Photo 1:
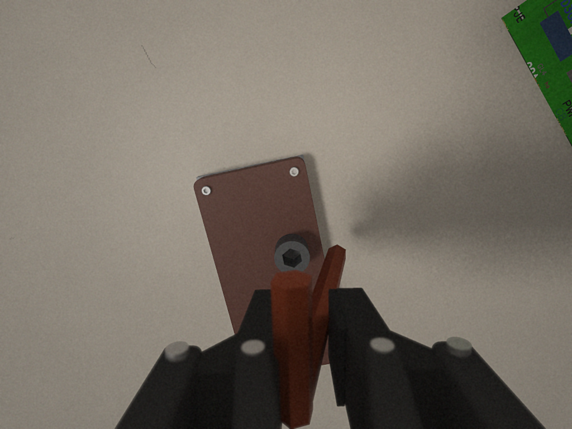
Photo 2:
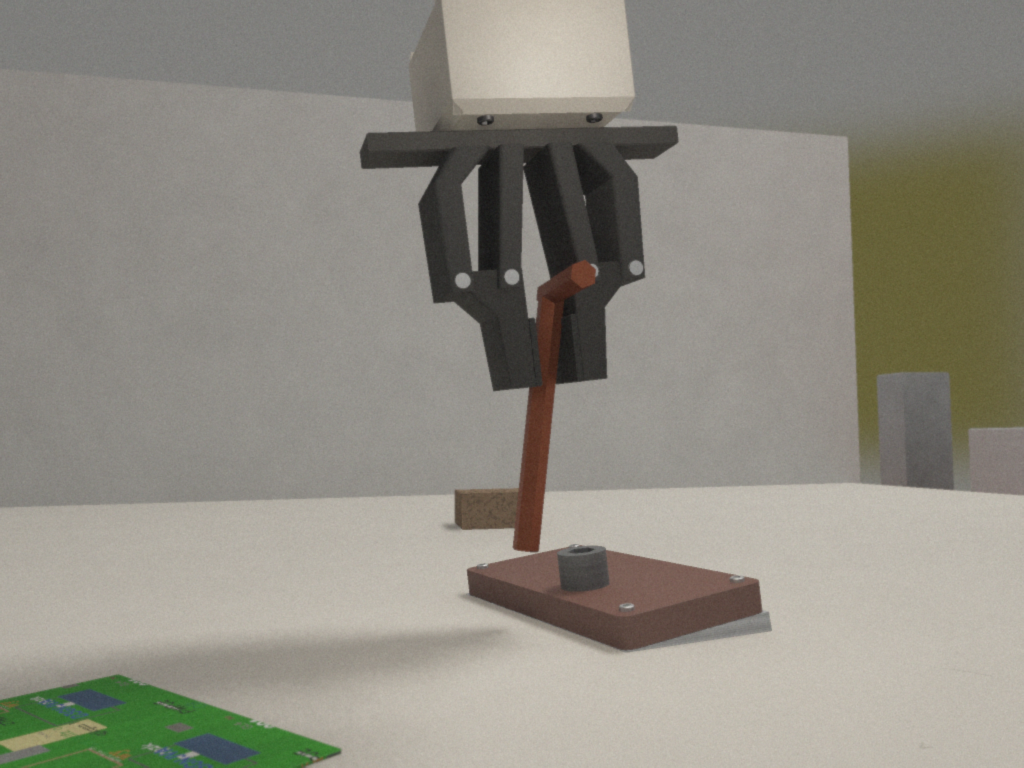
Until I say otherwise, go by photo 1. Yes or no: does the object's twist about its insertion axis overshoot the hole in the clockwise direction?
Yes
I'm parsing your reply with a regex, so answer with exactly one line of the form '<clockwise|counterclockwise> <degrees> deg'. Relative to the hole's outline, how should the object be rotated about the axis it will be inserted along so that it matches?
counterclockwise 11 deg
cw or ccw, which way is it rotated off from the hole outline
cw
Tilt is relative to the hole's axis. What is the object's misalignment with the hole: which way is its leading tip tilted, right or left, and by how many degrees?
Right, 14 degrees
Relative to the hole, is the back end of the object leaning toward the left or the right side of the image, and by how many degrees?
Toward the left side, 14 degrees
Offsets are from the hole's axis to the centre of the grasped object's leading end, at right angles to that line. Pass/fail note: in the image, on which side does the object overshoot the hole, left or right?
Right
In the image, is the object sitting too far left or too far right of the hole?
Right
